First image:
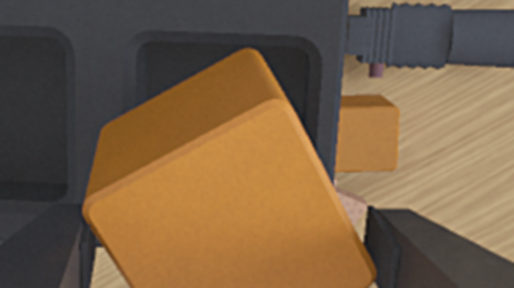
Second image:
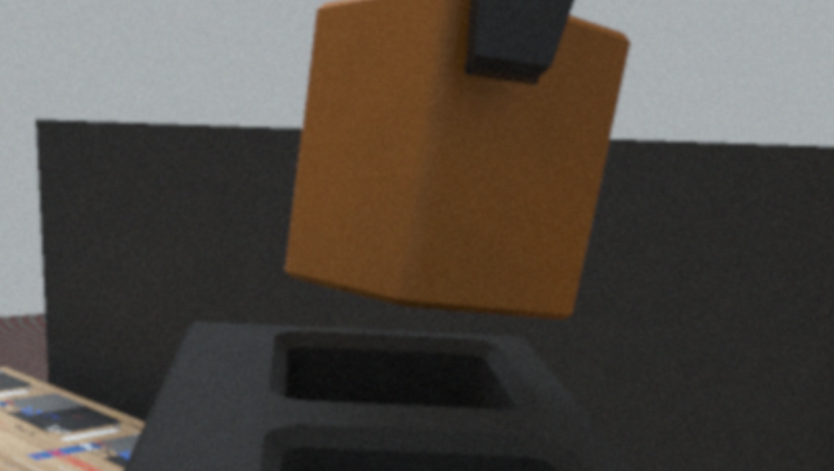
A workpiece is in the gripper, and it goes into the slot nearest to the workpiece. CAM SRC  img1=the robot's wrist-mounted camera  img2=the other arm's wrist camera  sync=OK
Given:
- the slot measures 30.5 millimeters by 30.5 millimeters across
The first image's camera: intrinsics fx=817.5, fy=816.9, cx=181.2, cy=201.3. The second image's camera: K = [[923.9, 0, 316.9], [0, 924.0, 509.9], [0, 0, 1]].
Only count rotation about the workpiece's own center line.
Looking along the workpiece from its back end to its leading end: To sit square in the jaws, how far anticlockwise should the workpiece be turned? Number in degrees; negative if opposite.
-30
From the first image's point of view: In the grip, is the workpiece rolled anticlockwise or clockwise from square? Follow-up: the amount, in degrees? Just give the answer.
30° anticlockwise
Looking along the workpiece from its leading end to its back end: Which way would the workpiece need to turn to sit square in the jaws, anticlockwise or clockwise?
Anticlockwise
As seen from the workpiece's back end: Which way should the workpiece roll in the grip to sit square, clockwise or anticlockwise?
Clockwise
